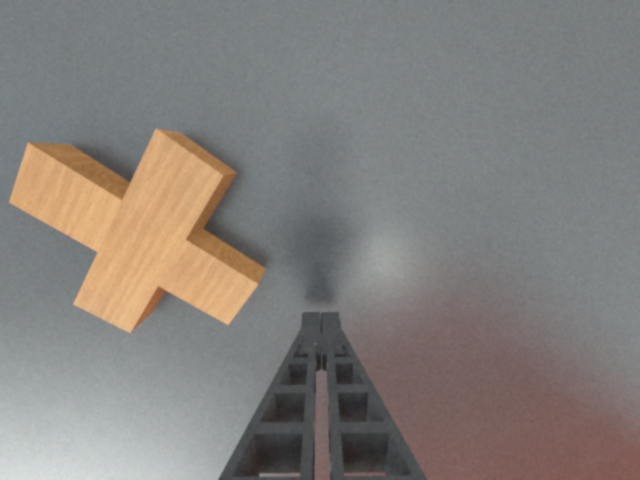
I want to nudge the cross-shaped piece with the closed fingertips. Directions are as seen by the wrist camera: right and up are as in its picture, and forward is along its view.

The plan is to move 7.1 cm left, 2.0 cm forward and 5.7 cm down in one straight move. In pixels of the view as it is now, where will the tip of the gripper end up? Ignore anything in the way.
(205, 400)

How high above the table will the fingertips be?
1.1 cm

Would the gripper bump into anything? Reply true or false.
false
